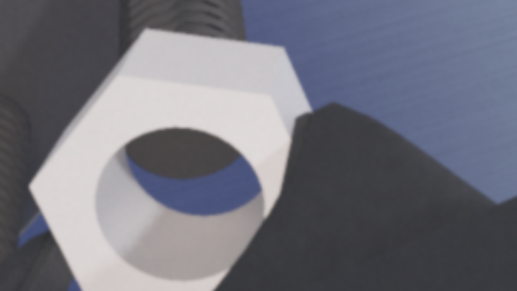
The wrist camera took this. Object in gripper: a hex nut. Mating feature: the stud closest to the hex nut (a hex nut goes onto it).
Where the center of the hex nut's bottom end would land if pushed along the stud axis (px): (200, 122)
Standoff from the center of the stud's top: 4.4 mm
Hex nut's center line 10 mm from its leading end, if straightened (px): (206, 207)

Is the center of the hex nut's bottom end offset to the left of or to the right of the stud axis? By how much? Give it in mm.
1.3 mm right

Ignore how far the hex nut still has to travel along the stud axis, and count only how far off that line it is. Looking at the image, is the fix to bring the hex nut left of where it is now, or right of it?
The fix is to bring it left.
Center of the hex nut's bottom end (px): (201, 146)

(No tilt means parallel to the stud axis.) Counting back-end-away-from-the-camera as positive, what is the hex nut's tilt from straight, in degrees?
-14 degrees

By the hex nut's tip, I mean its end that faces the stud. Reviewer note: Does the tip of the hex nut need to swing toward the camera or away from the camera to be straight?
The tip needs to swing 14° toward the camera.

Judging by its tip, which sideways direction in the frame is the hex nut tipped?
Right

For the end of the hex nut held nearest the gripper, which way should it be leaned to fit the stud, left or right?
right
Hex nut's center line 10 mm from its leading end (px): (186, 188)
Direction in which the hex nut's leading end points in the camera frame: [-0.03, -0.23, 0.97]

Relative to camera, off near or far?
Near

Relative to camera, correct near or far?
Far
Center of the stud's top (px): (188, 128)
